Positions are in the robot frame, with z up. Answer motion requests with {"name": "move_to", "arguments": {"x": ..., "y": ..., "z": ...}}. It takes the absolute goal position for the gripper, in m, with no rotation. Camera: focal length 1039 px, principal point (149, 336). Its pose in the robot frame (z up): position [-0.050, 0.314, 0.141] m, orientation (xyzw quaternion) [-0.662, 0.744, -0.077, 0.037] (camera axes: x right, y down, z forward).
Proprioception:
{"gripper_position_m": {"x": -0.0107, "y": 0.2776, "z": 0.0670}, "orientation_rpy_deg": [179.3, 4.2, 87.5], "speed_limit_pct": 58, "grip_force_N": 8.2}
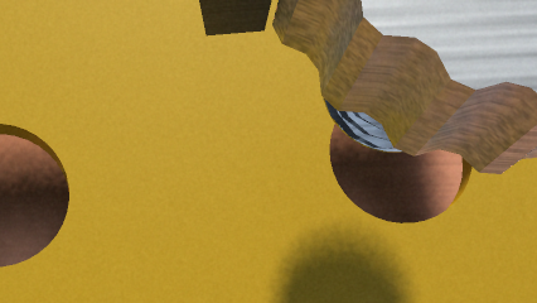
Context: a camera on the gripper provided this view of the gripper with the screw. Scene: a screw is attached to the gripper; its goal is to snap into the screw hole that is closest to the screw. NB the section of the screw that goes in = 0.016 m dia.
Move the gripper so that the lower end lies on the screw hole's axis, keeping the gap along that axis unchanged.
{"name": "move_to", "arguments": {"x": -0.0145, "y": 0.2734, "z": 0.0670}}
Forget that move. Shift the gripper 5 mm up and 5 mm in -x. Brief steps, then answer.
Now at {"x": -0.0107, "y": 0.2776, "z": 0.0670}
Move by {"x": -0.0050, "y": 0.0000, "z": 0.0050}
x: -0.0107 - 0.0050 = -0.0157
y: 0.2776 + 0.0000 = 0.2776
z: 0.0670 + 0.0050 = 0.0720
Answer: {"name": "move_to", "arguments": {"x": -0.0157, "y": 0.2776, "z": 0.0720}}
